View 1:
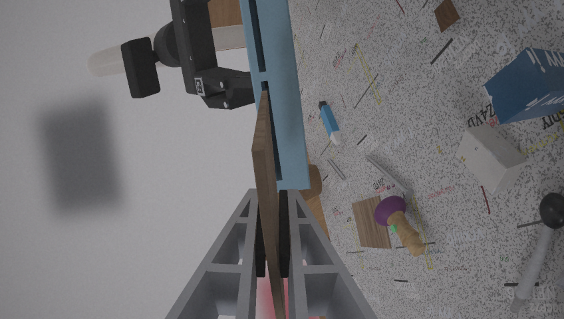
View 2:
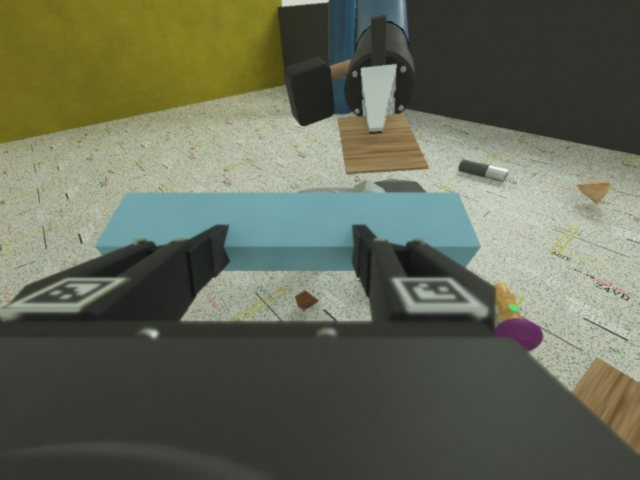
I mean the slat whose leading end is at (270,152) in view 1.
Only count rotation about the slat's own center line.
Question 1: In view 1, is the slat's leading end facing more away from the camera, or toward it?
away
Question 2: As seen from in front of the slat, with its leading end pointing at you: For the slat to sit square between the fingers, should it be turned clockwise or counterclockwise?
counterclockwise
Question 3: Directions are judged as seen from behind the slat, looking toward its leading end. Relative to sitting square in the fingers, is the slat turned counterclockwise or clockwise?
counterclockwise
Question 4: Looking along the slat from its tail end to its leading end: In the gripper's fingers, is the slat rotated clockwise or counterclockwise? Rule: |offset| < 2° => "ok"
counterclockwise
